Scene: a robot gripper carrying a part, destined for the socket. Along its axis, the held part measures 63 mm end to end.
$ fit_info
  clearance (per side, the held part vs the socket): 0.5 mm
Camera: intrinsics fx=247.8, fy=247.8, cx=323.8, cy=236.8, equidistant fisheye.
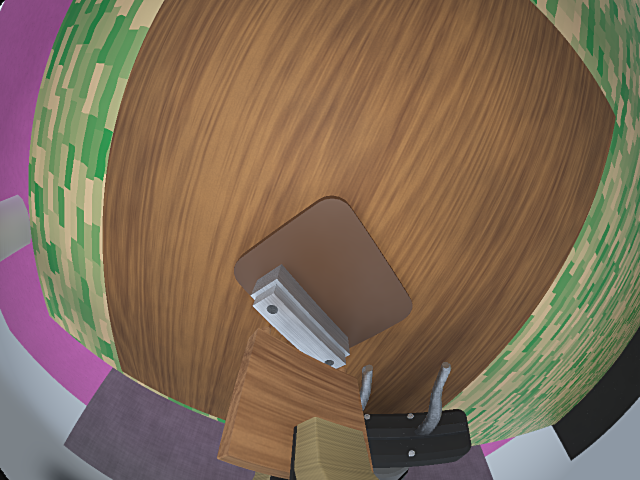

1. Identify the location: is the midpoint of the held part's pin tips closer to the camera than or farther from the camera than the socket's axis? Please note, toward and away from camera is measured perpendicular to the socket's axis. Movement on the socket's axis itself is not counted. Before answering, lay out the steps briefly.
Leading end at [306, 351], socket at [302, 339]
Gap along the axis ≈ 5.5 mm
Pushed straight in, it lands at [307, 343]
Its miss has a component of 3.8 px farther from the camera
Scale that way ≈ 1.37 px/mm
Offset = 3.8 / 1.37 = 2.8 mm
Final answer: Farther

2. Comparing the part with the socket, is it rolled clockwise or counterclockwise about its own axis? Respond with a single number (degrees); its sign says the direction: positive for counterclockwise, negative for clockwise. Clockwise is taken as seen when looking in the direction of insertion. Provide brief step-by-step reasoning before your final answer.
Across its leading end, its midline runs from [262, 326] to [344, 370]
Matched to the socket, that would run from [272, 319] to [335, 375]
So it's rolled about 15° counterclockwise
Final answer: 15
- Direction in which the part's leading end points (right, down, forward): [-0.04, -0.34, 0.94]
